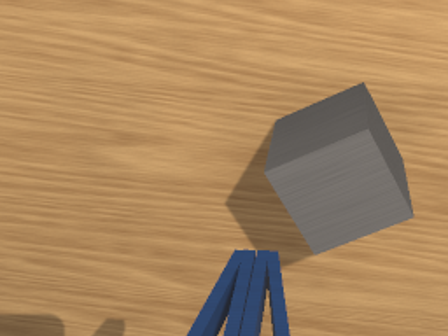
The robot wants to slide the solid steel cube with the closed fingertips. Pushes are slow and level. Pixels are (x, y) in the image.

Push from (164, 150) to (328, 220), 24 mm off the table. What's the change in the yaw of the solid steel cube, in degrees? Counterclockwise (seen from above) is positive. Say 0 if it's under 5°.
26
